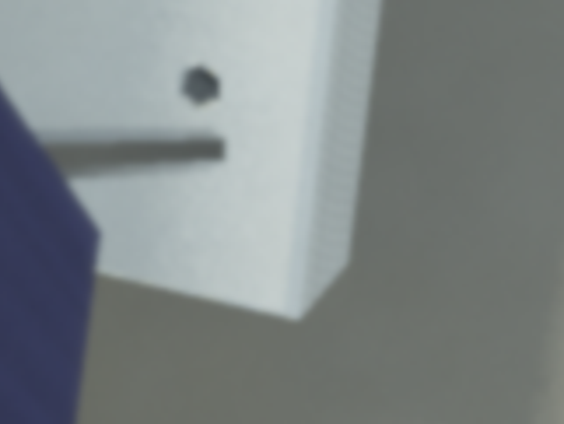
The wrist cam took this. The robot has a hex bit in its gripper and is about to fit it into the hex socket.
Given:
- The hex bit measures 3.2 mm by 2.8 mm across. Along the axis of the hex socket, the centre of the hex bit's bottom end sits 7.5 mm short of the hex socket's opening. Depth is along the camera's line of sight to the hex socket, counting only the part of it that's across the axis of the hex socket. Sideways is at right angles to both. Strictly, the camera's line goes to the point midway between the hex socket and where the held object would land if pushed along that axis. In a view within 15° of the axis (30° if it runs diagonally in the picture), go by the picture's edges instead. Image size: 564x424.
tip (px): (208, 149)
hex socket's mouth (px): (198, 86)
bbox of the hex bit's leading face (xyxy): [189, 128, 227, 170]
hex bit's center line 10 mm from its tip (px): (130, 152)
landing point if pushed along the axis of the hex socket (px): (253, 110)
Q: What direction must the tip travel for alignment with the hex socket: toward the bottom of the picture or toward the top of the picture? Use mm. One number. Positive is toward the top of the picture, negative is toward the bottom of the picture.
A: +3.9
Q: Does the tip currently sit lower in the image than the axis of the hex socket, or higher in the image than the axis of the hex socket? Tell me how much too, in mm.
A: 3.9 mm lower
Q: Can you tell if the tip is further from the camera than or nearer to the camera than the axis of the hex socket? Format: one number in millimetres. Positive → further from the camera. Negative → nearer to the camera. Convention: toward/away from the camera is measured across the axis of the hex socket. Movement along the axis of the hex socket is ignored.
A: -1.8
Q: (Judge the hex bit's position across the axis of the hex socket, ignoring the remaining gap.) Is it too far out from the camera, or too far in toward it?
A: Too far in toward the camera, 1.8 mm.
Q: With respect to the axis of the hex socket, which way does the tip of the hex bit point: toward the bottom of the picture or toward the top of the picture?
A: down
